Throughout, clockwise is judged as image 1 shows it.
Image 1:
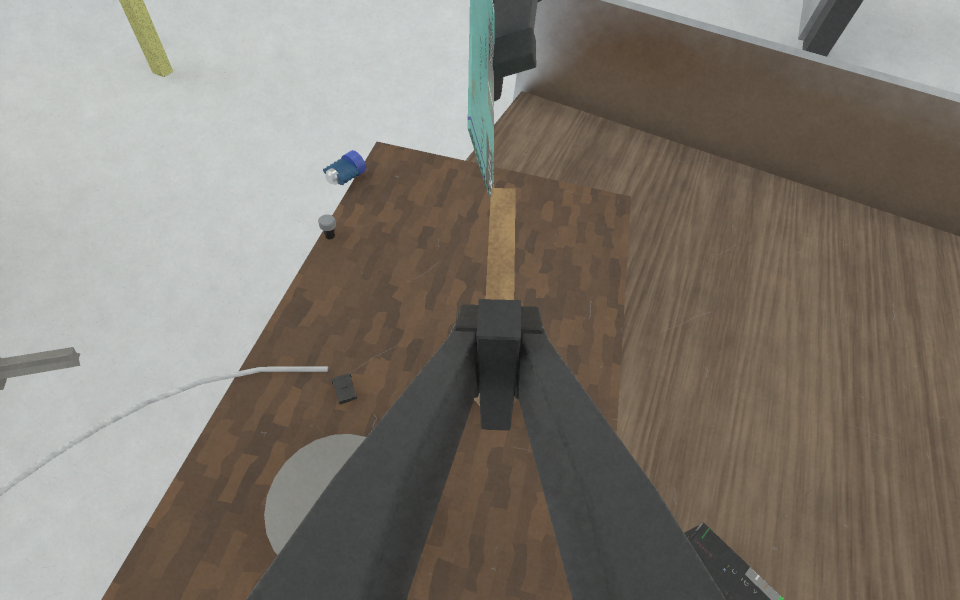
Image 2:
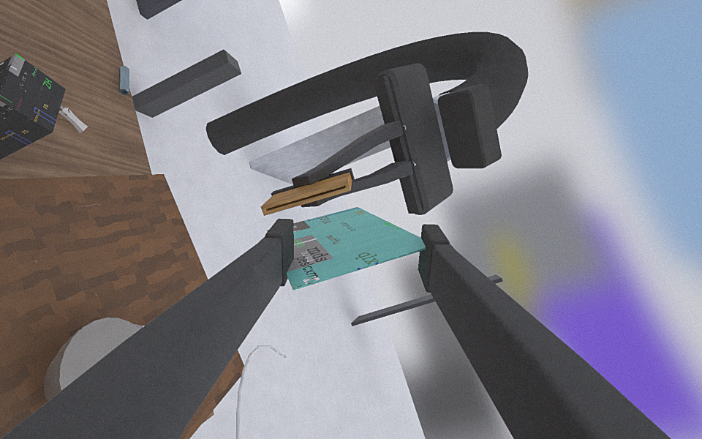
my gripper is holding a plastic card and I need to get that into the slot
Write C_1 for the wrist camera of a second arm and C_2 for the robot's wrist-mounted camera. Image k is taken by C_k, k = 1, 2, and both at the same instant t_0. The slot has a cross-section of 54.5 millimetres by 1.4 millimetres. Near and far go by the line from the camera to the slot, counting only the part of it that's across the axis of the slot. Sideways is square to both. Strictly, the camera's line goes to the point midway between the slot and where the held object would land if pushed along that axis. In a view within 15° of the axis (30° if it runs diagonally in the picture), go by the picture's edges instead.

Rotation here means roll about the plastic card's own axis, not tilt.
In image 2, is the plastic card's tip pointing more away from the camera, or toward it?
away
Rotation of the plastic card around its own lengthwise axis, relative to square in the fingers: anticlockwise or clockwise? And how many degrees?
clockwise, 13 degrees
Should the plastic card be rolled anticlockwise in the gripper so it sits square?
yes
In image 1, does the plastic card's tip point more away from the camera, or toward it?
toward
